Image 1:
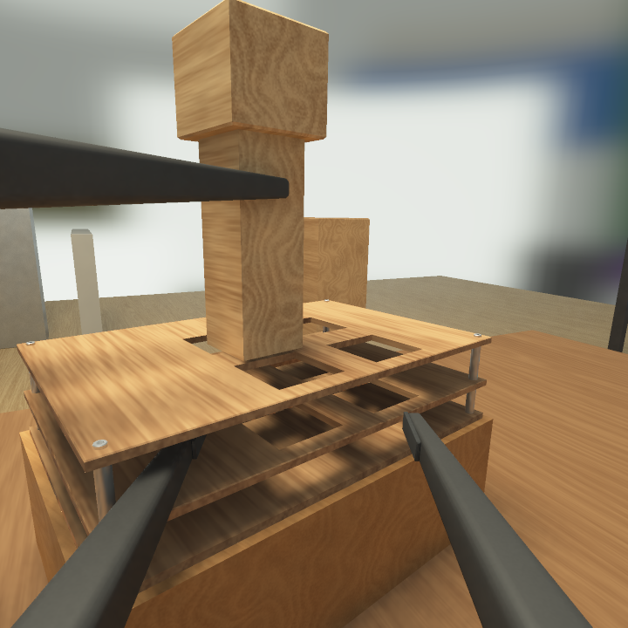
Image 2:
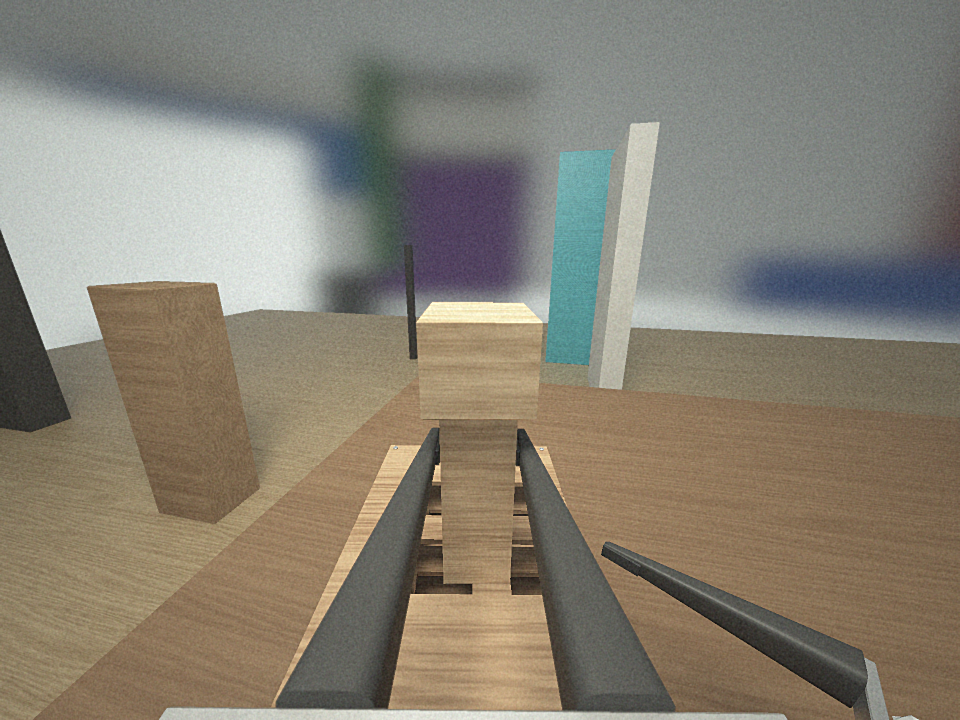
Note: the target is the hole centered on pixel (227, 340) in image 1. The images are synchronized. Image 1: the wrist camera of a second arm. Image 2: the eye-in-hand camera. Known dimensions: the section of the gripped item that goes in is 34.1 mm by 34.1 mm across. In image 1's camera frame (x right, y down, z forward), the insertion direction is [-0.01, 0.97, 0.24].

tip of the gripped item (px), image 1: (254, 345)
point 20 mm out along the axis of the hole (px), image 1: (225, 303)
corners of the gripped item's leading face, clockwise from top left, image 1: (207, 344), (263, 333), (302, 347), (243, 361)
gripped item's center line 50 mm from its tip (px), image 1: (252, 243)
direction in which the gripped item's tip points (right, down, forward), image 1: [-0.01, 0.97, 0.24]
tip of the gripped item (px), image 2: (476, 555)
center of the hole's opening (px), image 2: (441, 564)
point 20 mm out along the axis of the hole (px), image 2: (440, 534)
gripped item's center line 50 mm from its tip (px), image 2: (477, 479)
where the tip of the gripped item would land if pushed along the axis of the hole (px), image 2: (476, 557)
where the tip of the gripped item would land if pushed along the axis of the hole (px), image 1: (254, 347)
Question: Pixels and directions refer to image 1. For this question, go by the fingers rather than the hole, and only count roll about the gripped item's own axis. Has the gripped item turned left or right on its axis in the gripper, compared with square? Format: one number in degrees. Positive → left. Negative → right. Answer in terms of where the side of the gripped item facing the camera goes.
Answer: -1.2
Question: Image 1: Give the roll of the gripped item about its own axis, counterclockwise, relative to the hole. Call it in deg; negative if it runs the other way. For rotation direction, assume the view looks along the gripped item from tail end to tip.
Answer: 1.2
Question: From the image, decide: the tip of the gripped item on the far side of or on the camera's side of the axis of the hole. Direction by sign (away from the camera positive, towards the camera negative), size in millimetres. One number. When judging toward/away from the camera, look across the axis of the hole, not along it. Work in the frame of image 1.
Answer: -13.9
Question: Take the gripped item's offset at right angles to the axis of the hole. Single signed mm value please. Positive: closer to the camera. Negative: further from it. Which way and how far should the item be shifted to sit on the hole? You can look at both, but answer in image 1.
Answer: -13.9
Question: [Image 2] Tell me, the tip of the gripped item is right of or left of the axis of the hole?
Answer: right
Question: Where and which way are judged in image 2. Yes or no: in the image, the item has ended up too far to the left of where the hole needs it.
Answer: No
